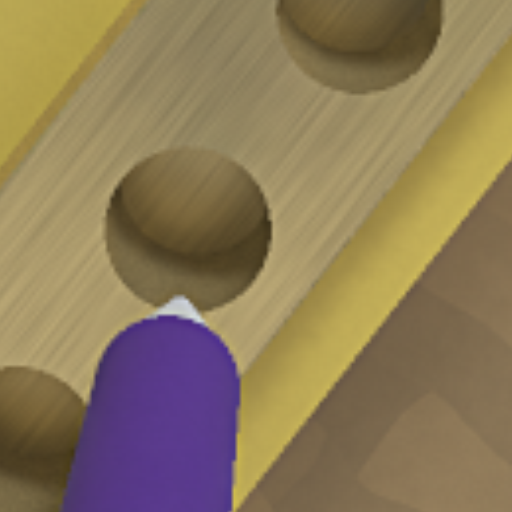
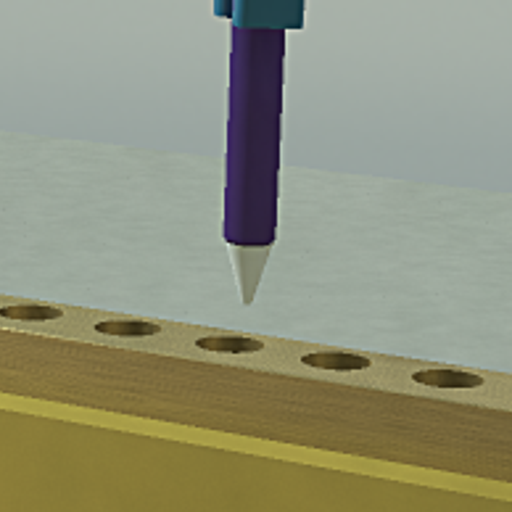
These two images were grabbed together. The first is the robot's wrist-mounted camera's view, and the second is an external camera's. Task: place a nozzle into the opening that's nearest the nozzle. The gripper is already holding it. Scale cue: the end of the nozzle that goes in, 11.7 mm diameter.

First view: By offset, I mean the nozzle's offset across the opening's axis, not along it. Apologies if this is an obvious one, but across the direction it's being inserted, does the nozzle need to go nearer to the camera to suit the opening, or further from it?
nearer
